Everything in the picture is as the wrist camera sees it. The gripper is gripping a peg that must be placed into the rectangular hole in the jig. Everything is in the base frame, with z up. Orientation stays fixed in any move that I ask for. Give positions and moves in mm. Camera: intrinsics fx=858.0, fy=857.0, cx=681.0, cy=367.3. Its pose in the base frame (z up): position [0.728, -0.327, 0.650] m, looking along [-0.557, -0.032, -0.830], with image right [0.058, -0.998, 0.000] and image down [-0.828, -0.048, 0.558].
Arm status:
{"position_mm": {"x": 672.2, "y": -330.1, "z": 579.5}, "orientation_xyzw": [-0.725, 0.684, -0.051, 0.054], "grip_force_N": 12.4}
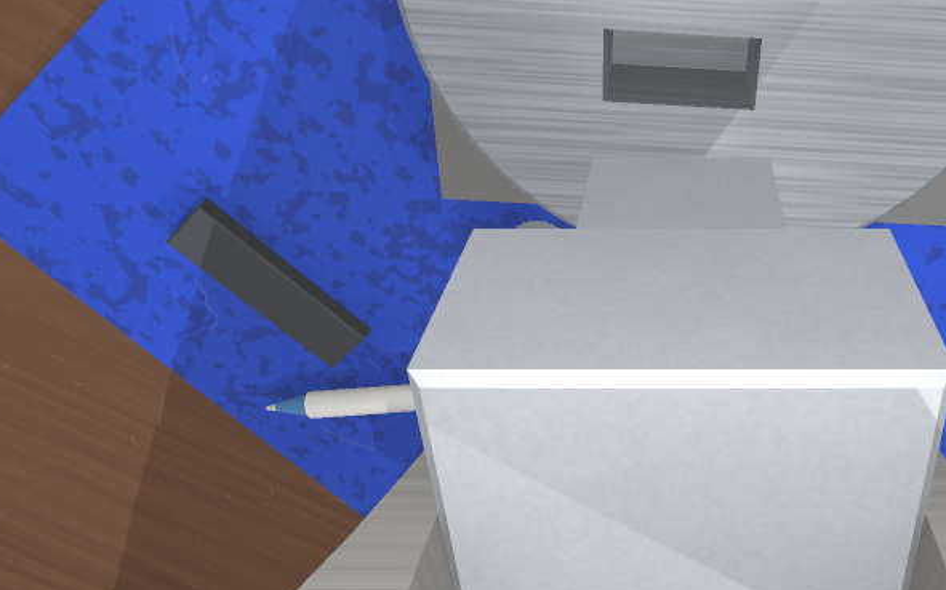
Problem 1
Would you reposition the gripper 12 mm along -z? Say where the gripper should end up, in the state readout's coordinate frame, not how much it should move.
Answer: {"x": 672.2, "y": -330.1, "z": 567.5}
